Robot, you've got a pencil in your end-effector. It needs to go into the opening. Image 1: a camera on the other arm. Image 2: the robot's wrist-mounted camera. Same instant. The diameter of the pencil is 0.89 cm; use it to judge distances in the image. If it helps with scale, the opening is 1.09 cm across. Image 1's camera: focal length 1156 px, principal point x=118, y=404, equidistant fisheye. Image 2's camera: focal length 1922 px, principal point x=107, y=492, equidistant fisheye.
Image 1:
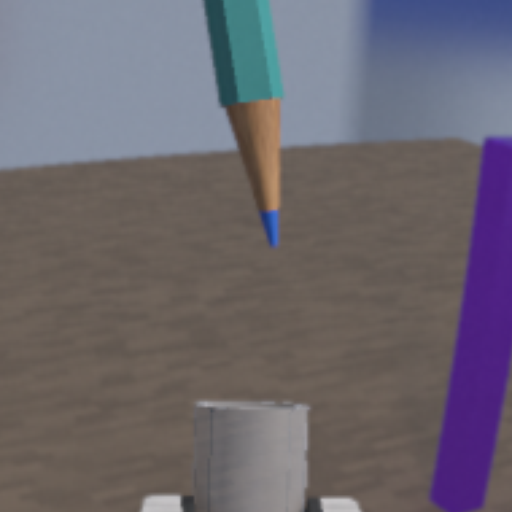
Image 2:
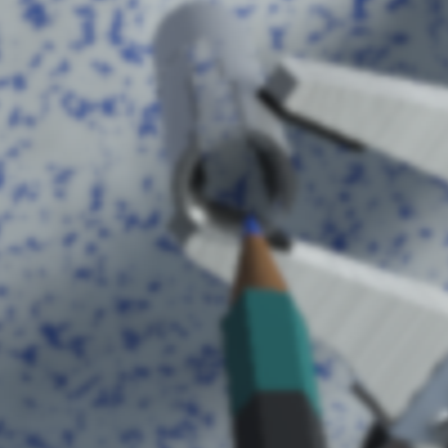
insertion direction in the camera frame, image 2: [-0.01, -0.46, 0.89]
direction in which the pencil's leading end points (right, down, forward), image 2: [-0.01, -0.63, 0.77]
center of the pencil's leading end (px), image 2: x=249, y=220
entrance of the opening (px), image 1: x=251, y=405
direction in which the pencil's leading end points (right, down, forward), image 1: [0.15, 0.97, 0.18]
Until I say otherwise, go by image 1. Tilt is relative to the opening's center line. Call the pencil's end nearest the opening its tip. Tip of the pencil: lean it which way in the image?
Left
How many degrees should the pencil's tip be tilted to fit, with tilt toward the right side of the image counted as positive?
-9.0°
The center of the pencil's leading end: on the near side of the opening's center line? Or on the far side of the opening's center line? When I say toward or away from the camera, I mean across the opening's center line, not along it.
far side
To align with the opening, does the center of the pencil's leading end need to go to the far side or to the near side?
near side
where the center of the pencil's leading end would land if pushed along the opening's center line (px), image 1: x=269, y=404
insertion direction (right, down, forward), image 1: [-0.02, 1.00, 0.07]
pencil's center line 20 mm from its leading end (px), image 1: x=252, y=100
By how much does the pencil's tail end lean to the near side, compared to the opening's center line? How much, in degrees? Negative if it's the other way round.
7.6
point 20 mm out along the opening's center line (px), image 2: x=247, y=244
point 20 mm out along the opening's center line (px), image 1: x=254, y=255
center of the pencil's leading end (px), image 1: x=273, y=246
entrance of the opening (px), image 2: x=234, y=186
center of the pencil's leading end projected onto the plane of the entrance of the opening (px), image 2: x=234, y=160
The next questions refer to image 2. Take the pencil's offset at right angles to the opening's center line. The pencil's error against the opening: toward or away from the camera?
Toward
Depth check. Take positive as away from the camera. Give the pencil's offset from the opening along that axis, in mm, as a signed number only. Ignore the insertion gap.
-3.2
